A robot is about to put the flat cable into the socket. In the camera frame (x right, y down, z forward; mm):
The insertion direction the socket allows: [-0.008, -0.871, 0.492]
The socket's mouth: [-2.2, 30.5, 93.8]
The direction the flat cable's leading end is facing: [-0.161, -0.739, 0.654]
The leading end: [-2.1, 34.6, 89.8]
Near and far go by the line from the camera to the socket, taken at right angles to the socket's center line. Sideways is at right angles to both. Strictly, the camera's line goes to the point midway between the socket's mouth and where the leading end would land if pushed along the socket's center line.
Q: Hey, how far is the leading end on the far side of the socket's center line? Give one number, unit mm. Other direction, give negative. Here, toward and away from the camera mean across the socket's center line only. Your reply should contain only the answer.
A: -1.5

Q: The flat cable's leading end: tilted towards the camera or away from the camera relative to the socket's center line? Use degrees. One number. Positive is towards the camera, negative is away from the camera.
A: -12

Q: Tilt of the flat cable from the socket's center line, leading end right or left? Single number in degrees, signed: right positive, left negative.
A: -9

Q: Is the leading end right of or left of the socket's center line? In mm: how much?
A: 0.0 mm
